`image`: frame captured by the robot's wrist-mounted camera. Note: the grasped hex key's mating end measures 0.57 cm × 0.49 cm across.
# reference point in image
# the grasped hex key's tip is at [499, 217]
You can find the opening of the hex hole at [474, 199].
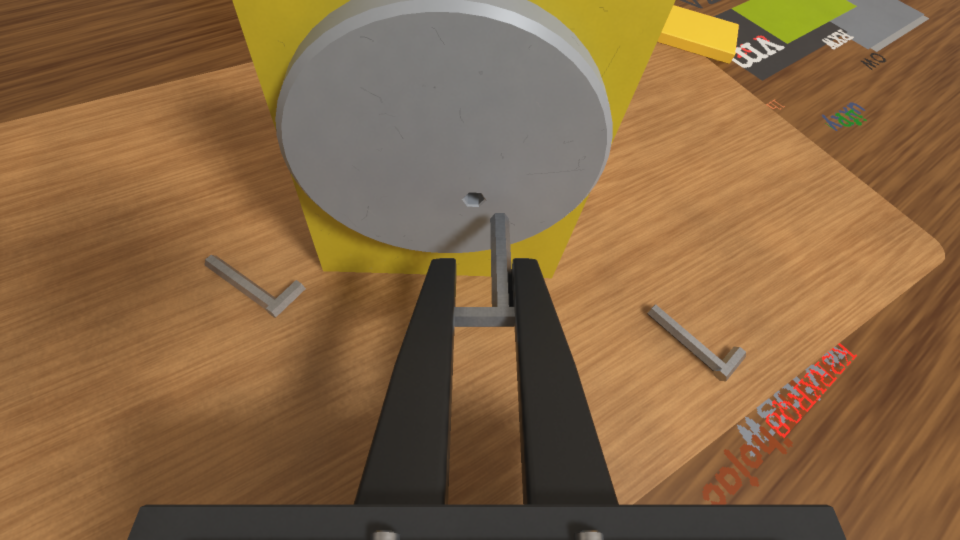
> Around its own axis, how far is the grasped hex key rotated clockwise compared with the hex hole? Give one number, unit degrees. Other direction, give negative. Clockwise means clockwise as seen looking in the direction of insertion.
-5.7
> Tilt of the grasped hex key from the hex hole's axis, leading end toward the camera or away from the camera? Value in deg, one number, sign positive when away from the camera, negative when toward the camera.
6.3
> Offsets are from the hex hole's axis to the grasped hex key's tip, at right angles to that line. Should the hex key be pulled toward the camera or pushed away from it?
pulled
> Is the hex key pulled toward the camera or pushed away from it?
pushed
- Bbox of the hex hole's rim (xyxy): [464, 193, 484, 205]
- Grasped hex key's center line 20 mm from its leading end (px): [501, 270]
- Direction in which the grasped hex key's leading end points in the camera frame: [0.00, -0.79, 0.62]
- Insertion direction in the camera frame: [-0.03, -0.85, 0.53]
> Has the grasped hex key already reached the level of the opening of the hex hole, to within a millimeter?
No
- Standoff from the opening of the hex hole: 4.7 mm
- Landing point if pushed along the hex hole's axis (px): [498, 205]
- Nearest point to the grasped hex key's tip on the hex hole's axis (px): [474, 212]
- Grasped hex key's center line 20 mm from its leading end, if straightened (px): [502, 274]
